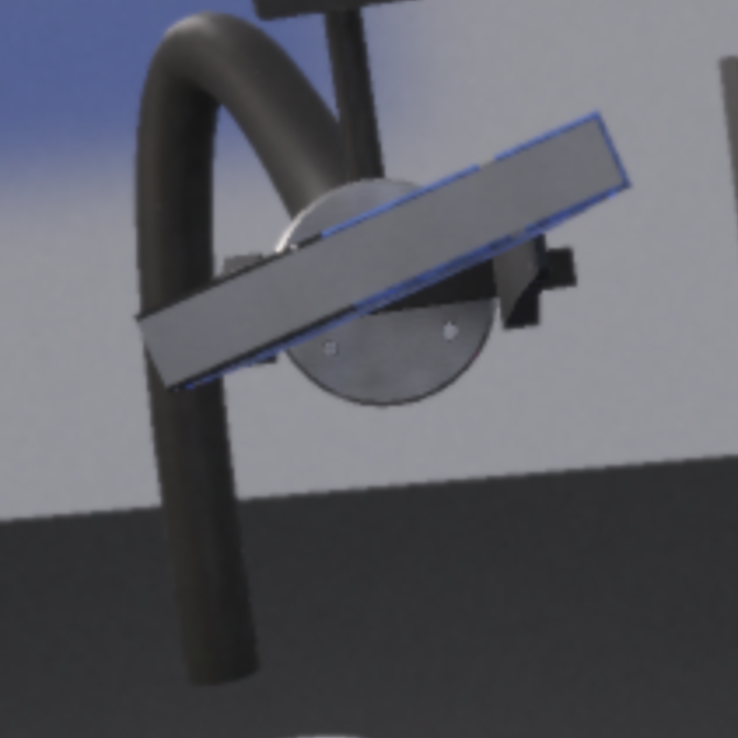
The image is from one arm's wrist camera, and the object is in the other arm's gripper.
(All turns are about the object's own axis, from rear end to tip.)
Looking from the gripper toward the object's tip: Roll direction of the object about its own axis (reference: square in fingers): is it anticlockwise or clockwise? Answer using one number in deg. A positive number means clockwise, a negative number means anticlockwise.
16
